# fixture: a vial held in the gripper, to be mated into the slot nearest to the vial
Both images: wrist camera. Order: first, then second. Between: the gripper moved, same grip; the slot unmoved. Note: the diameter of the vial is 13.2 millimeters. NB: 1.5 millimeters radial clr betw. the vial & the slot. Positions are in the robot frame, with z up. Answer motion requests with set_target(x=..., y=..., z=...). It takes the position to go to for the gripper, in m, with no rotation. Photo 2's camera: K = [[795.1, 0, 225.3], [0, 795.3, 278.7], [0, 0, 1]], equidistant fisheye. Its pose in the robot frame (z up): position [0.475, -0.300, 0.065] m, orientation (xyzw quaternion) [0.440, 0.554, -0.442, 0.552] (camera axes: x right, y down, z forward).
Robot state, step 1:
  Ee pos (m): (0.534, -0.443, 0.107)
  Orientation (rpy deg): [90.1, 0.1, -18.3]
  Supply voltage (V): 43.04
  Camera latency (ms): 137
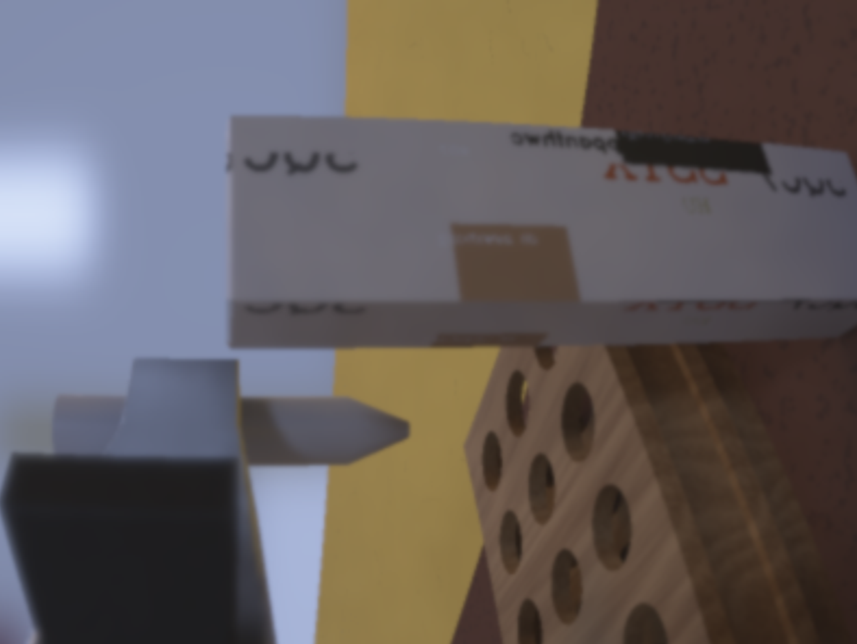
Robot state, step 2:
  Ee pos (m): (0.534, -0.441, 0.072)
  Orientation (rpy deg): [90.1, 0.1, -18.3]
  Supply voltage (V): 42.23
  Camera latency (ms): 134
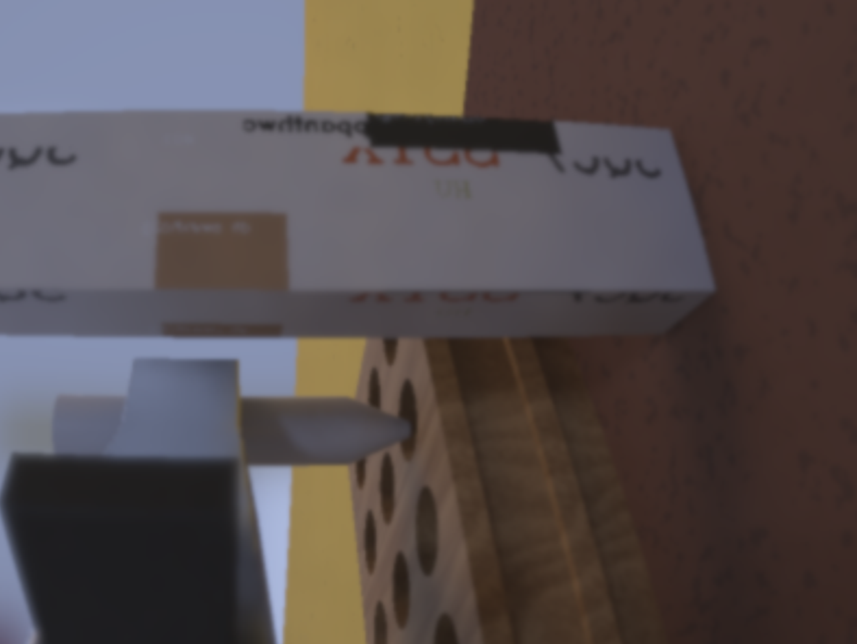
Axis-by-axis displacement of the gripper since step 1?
(0.000, 0.002, -0.035)
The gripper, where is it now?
(0.534, -0.441, 0.072)
